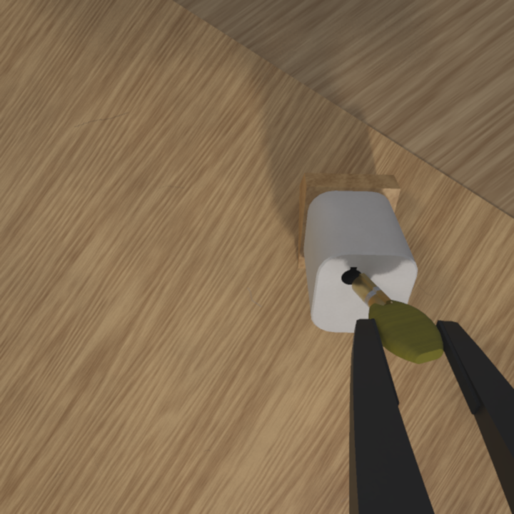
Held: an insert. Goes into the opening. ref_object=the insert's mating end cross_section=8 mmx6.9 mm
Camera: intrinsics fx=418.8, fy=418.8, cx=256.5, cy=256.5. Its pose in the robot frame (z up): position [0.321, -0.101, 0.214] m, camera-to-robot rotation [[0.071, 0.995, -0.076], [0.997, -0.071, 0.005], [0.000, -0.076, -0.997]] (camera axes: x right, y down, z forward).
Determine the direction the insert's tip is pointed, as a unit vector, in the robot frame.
[-0.57, -0.27, -0.78]
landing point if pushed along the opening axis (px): (359, 281)
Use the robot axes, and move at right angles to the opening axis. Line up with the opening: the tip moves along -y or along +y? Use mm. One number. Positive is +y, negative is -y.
-2.9
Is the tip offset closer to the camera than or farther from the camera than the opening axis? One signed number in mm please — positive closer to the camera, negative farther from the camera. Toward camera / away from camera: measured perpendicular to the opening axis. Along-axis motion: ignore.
-2.7
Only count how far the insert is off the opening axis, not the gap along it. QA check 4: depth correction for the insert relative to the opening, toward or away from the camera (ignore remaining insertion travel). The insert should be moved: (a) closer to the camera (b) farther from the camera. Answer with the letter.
a
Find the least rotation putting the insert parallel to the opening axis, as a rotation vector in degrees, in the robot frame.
[15, 7, -13]
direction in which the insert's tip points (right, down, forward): [-0.31, -0.48, 0.82]
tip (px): (359, 283)
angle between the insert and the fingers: 20 deg
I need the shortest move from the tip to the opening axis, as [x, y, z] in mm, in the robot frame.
[-1.5, -2.9, 1.2]
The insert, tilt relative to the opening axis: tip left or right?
left
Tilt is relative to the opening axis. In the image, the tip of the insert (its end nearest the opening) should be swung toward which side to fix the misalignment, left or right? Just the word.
right
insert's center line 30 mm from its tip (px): (411, 337)
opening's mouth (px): (351, 277)
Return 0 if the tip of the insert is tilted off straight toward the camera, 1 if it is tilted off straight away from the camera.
1
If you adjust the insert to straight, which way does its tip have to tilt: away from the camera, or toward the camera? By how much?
Toward the camera, 2 degrees
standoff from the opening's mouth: 1.3 mm
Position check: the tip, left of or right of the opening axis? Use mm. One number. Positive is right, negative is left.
+2.3
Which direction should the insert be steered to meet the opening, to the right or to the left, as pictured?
It should be steered to the left.
